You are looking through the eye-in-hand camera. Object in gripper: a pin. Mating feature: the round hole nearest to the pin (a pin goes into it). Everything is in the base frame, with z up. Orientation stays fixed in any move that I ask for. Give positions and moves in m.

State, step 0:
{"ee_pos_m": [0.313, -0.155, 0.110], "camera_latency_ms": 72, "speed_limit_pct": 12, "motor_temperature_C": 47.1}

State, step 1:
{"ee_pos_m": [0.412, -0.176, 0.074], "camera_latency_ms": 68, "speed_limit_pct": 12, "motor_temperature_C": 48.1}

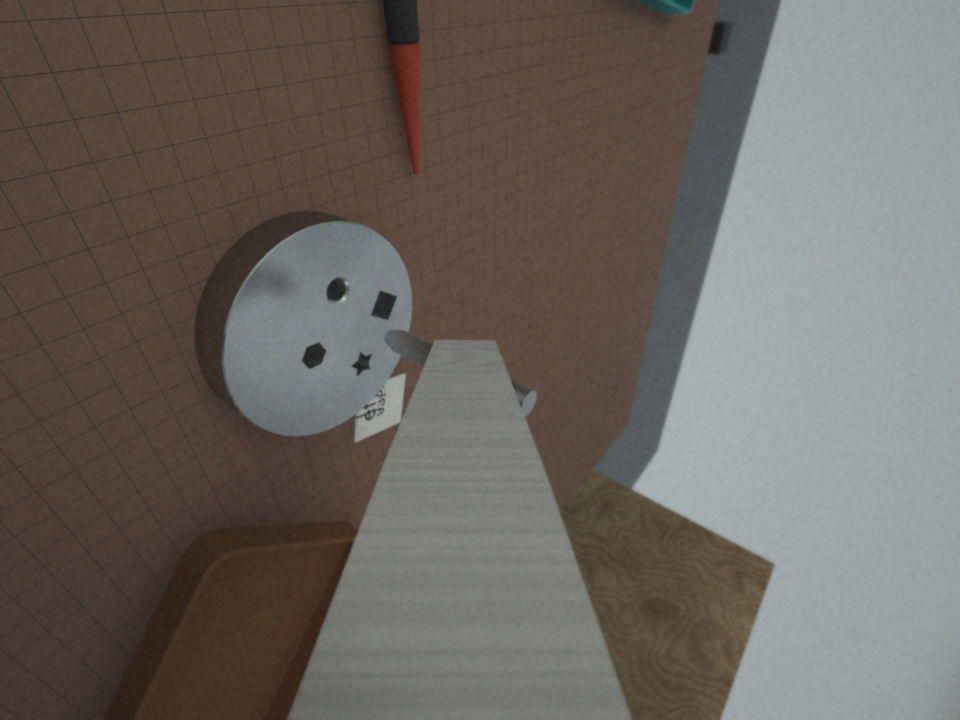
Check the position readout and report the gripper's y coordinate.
-0.176 m
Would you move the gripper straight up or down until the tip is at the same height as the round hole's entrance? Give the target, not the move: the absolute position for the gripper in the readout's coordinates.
[0.412, -0.176, 0.046]
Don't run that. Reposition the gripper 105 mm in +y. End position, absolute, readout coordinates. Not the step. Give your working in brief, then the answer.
Now at [0.412, -0.176, 0.074]
Move by [0.000, 0.105, 0.000]
x: 0.412 + 0.000 = 0.412
y: -0.176 + 0.105 = -0.071
z: 0.074 + 0.000 = 0.074
=> [0.412, -0.071, 0.074]
